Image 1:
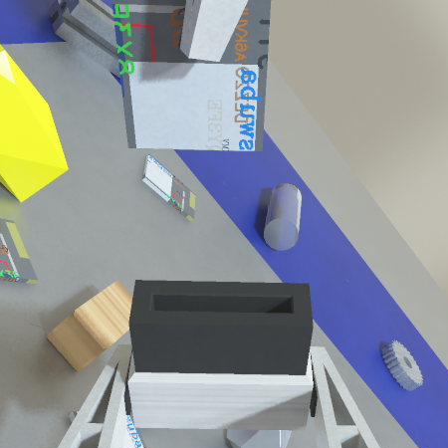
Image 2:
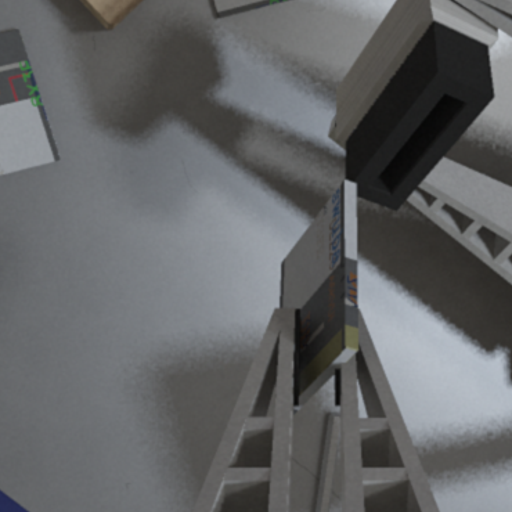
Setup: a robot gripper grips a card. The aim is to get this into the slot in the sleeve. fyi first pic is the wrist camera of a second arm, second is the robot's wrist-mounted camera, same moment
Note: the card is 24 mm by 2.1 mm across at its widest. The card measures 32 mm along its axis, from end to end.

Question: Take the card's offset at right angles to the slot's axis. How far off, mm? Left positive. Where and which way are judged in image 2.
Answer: 18 mm
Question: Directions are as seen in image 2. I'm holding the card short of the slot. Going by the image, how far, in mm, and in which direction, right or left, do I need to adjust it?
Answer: 18 mm, right
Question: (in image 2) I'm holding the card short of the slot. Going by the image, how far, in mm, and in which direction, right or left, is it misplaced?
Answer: 18 mm, left
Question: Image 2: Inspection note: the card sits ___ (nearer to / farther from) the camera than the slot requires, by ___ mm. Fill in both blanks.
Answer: Nearer to, 4 mm
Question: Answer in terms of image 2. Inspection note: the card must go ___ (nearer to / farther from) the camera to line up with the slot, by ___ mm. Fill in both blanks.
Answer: Farther from, 4 mm
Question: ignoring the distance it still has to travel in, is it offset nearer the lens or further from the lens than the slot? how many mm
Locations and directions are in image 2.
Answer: nearer the lens, 4 mm
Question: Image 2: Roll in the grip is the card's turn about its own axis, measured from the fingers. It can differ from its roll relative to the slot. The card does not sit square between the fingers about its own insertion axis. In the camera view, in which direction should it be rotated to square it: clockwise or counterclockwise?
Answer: Counterclockwise
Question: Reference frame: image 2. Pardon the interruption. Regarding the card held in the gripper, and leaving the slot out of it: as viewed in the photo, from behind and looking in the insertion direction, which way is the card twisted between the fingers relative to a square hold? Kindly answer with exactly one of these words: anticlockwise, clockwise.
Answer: clockwise
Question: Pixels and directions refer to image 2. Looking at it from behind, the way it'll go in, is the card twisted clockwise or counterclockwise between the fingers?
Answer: clockwise
